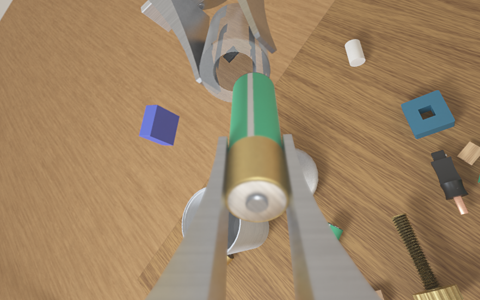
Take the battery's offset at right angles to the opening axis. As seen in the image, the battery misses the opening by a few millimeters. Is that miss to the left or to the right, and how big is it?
To the right, 8.6 mm
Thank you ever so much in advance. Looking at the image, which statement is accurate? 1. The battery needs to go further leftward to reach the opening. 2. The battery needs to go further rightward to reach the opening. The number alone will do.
1
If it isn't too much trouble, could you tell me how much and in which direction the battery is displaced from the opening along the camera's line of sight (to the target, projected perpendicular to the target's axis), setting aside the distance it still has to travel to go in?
2.9 mm away from the camera
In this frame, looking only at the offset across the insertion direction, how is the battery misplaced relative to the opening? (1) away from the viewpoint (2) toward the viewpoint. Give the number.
1
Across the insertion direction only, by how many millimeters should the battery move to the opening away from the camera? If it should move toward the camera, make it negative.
-2.9 mm
